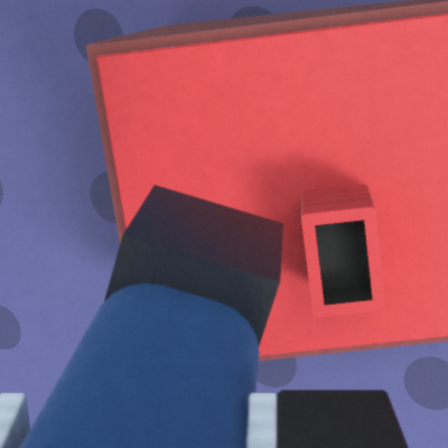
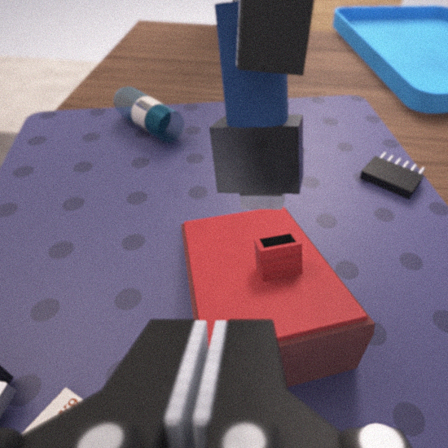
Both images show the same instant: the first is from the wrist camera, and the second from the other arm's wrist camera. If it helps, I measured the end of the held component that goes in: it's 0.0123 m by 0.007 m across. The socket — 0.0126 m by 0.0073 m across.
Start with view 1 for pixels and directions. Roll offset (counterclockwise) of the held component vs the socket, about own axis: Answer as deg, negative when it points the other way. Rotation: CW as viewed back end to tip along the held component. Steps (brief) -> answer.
Across its tip, its midline runs from x=170, y=269 to x=223, y=284
Matched to the socket, that would run from x=169, y=280 to x=224, y=274
So it's rolled about 24° clockwise
=> -24
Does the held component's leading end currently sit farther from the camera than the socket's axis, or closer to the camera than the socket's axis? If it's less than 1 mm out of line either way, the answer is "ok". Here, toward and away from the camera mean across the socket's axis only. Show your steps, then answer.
View 1: tip at x=197, y=277, socket at x=344, y=263
View 2: tip at x=263, y=204, socket at x=277, y=240
Let g be the gap along the axis, d the offset away from view 1's camera, and s the offset to the right in view 1
s ≈ -19.3 mm
In view 1 it looks -1.0 mm out along the axis: 0.34 g + 0.92 d + 0.21 s = -1.0
In view 2 it looks 10.9 mm out along the axis: 0.87 g + 0.04 d + 0.49 s = 10.9
Solving: g = 23.6 mm, d = -5.4 mm
=> closer
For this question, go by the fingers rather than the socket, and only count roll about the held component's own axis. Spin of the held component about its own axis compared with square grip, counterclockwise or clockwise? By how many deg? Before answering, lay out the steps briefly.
Across its tip, its midline runs from x=170, y=269 to x=223, y=284
Square in the fingers, that would run from x=169, y=276 to x=224, y=277
So it's rolled about 17° clockwise
=> 17 degrees clockwise
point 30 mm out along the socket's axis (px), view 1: x=357, y=350
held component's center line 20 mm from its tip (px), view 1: x=174, y=348
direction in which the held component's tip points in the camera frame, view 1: [0.02, -0.23, 0.97]
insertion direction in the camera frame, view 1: [0.02, -0.23, 0.97]
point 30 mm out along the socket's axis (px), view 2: x=274, y=163
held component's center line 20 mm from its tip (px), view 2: x=259, y=138
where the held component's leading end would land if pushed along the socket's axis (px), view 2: x=267, y=270
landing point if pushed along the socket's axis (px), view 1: x=215, y=220
